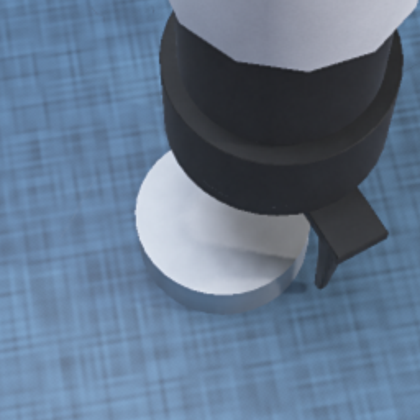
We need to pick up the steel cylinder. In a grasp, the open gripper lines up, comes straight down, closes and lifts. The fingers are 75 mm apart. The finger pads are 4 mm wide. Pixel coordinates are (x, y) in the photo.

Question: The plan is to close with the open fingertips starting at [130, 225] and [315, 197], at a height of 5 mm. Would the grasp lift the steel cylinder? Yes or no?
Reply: Yes
